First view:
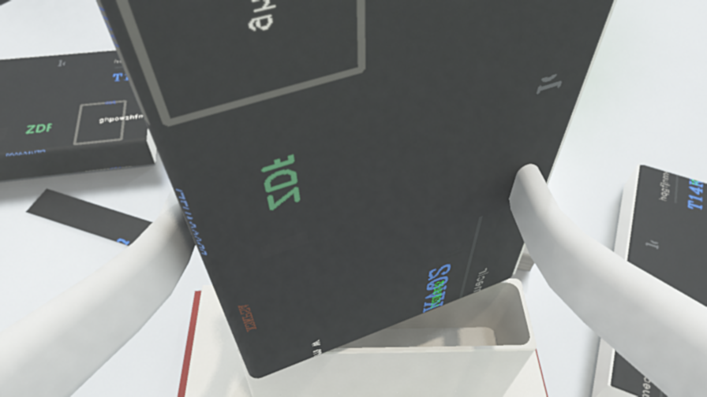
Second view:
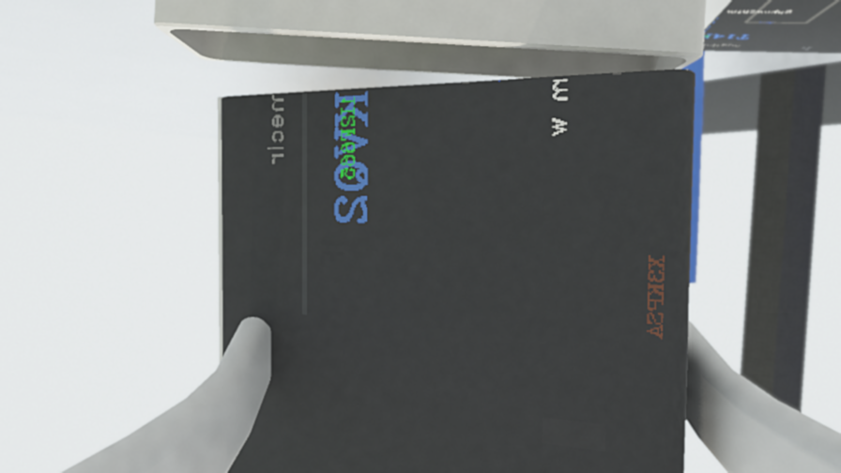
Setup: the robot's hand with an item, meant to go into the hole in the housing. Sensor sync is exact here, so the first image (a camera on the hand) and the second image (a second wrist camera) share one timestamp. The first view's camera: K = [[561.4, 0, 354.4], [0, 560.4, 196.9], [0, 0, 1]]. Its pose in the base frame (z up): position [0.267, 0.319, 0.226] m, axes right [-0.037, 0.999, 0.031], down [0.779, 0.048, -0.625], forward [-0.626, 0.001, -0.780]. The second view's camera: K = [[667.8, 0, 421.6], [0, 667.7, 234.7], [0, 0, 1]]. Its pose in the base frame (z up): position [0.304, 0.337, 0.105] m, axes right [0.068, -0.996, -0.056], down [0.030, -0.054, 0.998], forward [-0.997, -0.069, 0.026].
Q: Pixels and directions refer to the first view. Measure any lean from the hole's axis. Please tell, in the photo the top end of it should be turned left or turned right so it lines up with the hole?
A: right

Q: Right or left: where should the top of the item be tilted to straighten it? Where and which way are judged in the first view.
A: right

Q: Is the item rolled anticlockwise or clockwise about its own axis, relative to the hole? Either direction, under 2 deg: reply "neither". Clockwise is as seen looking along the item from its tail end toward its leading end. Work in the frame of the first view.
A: Anticlockwise

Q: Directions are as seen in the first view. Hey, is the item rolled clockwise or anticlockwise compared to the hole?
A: Anticlockwise

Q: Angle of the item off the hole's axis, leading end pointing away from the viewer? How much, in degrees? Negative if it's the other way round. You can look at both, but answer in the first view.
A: -1

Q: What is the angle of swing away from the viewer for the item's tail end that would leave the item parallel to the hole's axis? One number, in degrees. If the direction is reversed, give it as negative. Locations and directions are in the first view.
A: -1

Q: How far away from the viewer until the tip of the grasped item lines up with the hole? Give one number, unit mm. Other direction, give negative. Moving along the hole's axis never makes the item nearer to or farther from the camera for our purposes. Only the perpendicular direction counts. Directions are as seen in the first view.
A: -2.1

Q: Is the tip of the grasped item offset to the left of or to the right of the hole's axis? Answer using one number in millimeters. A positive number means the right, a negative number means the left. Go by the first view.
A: -3.3

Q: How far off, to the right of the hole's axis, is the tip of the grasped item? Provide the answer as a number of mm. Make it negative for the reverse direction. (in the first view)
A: -3.3

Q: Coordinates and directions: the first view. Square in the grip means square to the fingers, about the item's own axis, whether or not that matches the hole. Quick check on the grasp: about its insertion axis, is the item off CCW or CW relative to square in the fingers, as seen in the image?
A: CCW

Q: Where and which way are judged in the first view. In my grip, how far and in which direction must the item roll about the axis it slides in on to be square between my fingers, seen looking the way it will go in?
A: 22° clockwise
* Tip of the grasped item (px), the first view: (377, 297)
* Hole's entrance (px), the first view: (386, 314)
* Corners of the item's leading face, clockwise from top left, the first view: (231, 319), (481, 227), (516, 276), (251, 382)
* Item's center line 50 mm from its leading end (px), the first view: (380, 182)
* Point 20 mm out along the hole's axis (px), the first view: (392, 279)
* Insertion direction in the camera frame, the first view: [-0.03, 0.62, 0.78]
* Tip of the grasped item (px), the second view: (442, 93)
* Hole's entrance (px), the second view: (427, 58)
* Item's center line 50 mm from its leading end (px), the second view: (439, 380)
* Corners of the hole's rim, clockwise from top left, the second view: (162, 27), (693, 57), (648, 84), (205, 59)
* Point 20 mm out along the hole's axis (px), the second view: (420, 177)
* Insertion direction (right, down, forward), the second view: [0.06, -1.00, -0.03]
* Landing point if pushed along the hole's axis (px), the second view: (444, 63)
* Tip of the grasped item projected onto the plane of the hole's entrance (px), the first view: (376, 306)

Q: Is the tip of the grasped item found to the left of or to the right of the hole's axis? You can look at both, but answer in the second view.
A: Right

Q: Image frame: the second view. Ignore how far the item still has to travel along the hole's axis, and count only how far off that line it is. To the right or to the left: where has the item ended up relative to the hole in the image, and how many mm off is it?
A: To the right, 2.9 mm
